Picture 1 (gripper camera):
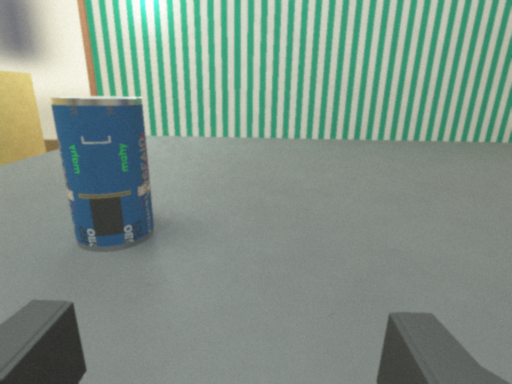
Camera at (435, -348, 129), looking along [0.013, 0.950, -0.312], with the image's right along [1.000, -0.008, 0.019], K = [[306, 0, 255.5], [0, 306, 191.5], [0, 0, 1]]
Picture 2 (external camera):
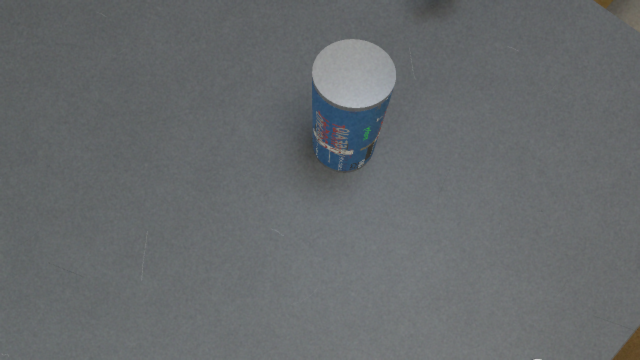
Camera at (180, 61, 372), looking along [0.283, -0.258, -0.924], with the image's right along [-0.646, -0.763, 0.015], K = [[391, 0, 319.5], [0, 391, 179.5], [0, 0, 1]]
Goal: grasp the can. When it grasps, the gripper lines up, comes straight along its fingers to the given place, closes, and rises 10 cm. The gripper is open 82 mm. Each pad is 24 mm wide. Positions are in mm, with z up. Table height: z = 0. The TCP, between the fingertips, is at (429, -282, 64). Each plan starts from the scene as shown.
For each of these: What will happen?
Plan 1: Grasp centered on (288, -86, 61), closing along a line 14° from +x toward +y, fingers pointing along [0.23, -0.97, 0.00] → A finger hits the can on the way in.
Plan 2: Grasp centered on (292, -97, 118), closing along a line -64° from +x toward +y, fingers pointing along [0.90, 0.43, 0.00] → It slips out as the fingers close.
